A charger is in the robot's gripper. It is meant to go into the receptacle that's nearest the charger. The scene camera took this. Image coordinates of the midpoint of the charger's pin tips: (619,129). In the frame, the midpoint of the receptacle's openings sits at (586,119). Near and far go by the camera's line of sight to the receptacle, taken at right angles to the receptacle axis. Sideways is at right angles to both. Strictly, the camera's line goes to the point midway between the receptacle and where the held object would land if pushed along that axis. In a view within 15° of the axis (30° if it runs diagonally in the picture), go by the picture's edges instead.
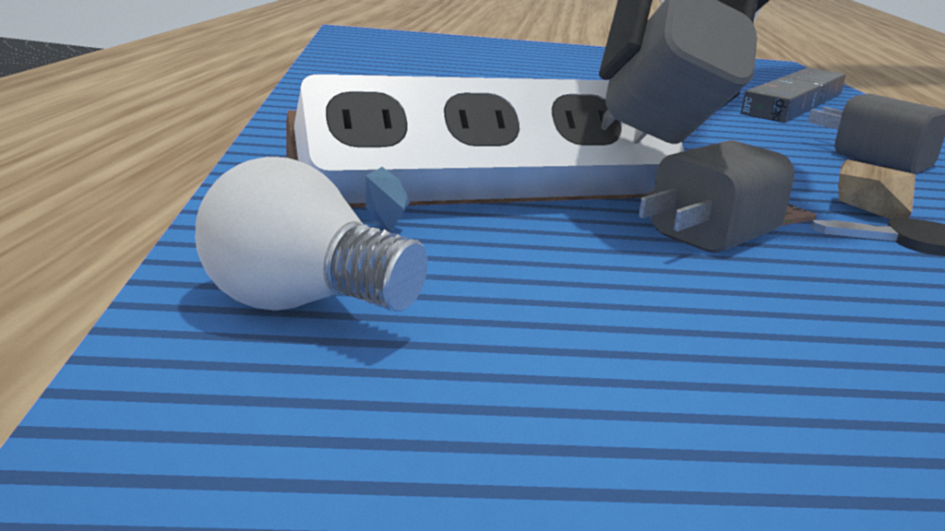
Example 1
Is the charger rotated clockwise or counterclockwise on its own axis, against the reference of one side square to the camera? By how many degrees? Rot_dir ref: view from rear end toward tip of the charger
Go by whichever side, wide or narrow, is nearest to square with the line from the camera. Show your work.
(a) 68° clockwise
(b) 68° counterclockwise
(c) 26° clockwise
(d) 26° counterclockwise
Across its tip, its midline runs from (601,121) to (637,137)
Square to the camera, that would run from (605,115) to (634,144)
So it's rolled about 26° counterclockwise
So: d
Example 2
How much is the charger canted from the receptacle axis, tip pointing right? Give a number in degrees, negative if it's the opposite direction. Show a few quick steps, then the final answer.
Tip at (619,129)
50 mm back along its center line: (703,43)
If it were straight, that would be at (692,38)
The difference has a component of 11.5 px right
At about 3.38 px/mm, that's 11.5 / 3.38 = 3.4 mm
Its rear end leans asin(3.4 / 50) = 4° that way, so its tip points left
So: -4
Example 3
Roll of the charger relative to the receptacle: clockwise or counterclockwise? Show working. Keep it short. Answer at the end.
Across its tip, its midline runs from (601,121) to (637,137)
Matched to the receptacle, that would run from (602,129) to (637,130)
So it's rolled about 24° clockwise
So: Clockwise
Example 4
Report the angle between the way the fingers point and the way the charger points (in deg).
81°
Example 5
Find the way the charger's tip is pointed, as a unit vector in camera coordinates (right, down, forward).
[-0.36, 0.37, 0.86]
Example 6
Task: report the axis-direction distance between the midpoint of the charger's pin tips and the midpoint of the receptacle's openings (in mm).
0.6 mm
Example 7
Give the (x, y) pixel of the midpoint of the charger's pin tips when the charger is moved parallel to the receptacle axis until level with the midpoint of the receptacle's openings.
(619,130)
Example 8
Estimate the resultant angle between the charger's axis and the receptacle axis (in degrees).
4°
